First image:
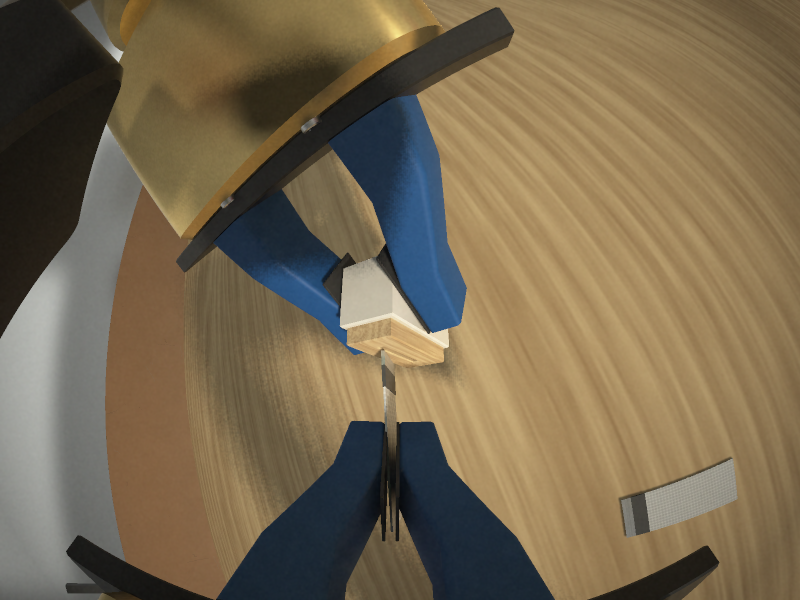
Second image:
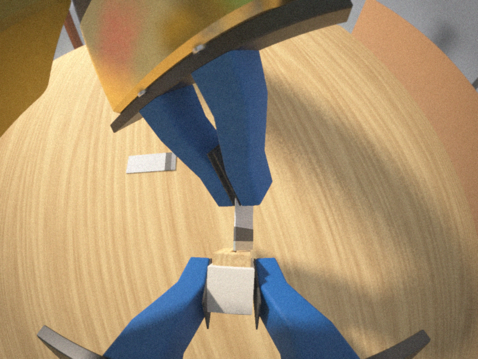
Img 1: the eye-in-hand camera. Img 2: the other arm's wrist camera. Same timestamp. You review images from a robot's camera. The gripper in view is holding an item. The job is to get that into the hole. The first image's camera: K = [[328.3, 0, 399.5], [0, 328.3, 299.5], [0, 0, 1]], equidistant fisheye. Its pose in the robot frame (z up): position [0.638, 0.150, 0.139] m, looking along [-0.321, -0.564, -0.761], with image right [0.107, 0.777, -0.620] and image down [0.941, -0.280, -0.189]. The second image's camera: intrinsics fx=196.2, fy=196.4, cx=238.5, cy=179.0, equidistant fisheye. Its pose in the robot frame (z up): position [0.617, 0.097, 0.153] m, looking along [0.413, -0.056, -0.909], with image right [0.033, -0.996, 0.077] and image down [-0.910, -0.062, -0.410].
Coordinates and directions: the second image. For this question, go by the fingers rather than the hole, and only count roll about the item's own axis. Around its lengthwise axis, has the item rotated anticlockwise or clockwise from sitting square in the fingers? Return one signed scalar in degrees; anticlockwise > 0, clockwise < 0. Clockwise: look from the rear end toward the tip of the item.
8

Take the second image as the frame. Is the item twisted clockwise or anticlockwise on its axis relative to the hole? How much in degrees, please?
24° clockwise

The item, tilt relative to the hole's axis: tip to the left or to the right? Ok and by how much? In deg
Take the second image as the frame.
1° right

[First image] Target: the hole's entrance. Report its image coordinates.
(400, 355)

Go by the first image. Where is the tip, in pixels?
(388, 358)

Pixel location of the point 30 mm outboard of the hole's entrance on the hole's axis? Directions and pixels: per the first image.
(401, 459)

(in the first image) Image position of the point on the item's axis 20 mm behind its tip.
(391, 425)

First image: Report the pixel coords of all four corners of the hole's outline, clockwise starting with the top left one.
(378, 347), (384, 346), (418, 361), (413, 362)

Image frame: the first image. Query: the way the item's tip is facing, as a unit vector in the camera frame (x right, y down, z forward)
[-0.05, -0.91, 0.41]

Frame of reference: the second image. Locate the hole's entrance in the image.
(235, 250)

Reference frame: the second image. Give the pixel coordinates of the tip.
(244, 250)

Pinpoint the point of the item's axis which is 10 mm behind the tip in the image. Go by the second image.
(244, 228)

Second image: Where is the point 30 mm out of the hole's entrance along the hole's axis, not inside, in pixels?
(238, 185)

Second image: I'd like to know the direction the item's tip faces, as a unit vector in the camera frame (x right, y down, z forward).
[-0.02, 0.95, -0.31]

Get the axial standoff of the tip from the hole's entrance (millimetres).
0.4

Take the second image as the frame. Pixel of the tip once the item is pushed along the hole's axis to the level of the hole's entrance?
(244, 250)

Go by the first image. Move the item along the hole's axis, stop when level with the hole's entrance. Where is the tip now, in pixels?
(388, 357)

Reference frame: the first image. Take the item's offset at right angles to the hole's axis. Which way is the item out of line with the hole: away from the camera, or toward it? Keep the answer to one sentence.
It is out of line away from the camera.

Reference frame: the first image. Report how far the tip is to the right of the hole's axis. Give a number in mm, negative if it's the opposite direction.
-3.5

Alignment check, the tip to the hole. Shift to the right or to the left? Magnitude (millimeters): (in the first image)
3.5 mm right
